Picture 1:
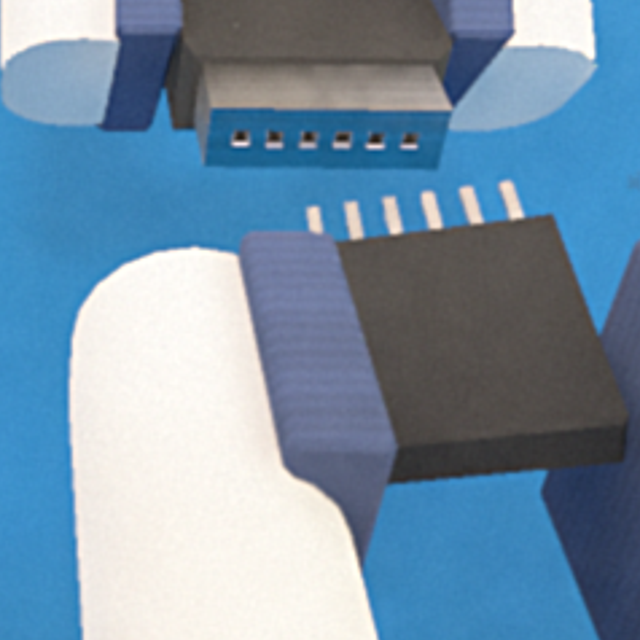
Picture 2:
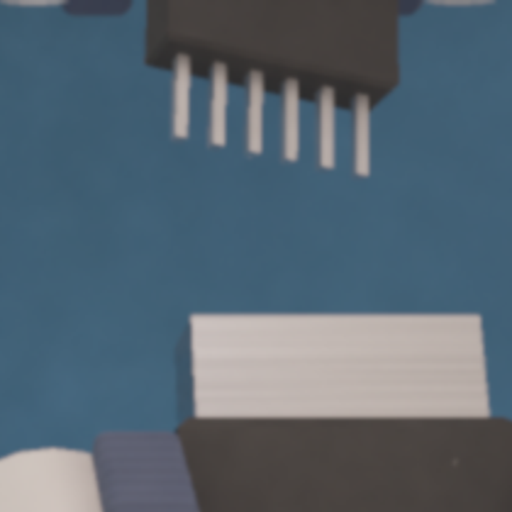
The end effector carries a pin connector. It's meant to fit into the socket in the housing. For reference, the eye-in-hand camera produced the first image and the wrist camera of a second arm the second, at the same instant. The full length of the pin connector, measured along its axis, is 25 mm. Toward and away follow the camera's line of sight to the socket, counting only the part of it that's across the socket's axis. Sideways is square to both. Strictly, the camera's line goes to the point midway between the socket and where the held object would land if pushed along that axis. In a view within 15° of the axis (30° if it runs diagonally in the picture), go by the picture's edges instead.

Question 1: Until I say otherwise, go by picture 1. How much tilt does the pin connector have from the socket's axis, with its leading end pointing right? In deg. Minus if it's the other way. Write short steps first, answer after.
Leading end at (407, 199)
20 mm back along its center line: (456, 397)
If it were straight, that would be at (483, 395)
The difference has a component of 25.9 px left
At about 18.17 px/mm, that's 25.9 / 18.17 = 1.4 mm
Its back end leans asin(1.4 / 20) = 4° that way, so its leading end points right
=> 4
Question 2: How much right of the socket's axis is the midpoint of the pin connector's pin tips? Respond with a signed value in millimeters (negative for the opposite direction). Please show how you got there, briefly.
Leading end at (407, 199), socket at (326, 139)
Gap along the axis ≈ 11.0 mm
Pushed straight in, it lands at (375, 115)
Its miss has a component of 54.3 px right
Scale that way ≈ 14.03 px/mm
Offset = 54.3 / 14.03 = 3.9 mm
=> 3.9
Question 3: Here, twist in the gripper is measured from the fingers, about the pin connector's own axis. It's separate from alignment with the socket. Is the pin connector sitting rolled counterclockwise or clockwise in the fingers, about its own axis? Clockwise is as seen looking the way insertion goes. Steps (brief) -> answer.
Across its leading end, its midline runs from (307, 212) to (511, 186)
Square in the fingers, that would run from (308, 194) to (507, 205)
So it's rolled about 13° counterclockwise
=> counterclockwise
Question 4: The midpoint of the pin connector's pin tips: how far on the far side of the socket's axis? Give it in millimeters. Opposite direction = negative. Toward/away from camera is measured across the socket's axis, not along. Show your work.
Picture 1: leading end at (407, 199), socket at (326, 139)
Picture 2: leading end at (270, 158), socket at (322, 332)
Let g be the gap along the axis, d the offset away from picture 1's camera, and s the offset to the right in picture 1
s ≈ 3.9 mm
In picture 1 it looks 5.7 mm out along the axis: 0.56 g + 0.83 d - 0.03 s = 5.7
In picture 2 it looks 11.3 mm out along the axis: 0.93 g - 0.26 d + 0.27 s = 11.3
Solving: g = 10.9 mm, d = -0.4 mm
=> -0.4
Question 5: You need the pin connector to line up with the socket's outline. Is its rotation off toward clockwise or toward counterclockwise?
It's off toward counterclockwise.
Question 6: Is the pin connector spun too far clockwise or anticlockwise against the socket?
anticlockwise
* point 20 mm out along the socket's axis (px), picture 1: (380, 305)
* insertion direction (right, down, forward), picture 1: [-0.01, -0.67, 0.75]
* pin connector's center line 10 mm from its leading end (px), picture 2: (272, 20)
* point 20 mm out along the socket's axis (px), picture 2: (303, 51)
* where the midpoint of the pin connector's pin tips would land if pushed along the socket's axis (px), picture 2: (280, 319)
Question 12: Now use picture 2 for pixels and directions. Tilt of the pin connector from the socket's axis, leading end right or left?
left
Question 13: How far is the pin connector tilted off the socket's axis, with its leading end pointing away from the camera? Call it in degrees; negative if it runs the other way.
-2
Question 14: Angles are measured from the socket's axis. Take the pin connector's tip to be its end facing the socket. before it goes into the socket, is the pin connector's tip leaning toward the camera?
yes
